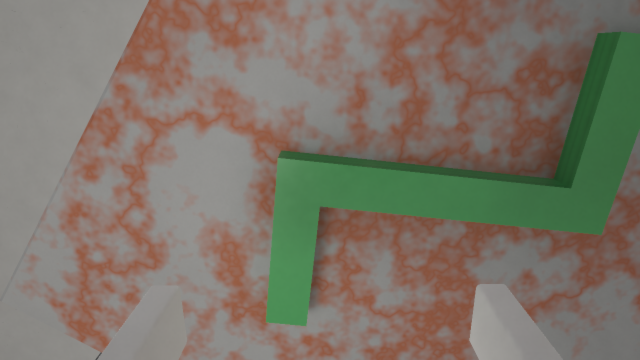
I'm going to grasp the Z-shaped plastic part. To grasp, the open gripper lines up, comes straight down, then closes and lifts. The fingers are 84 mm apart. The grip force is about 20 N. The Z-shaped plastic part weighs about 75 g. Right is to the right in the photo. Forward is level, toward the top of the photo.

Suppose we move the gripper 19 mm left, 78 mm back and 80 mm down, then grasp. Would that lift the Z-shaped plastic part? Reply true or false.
false

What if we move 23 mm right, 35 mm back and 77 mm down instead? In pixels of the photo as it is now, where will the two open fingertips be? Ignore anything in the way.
(289, 276) and (455, 276)

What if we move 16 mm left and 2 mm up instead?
(128, 316) and (418, 315)

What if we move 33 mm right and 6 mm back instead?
(298, 329) and (580, 328)
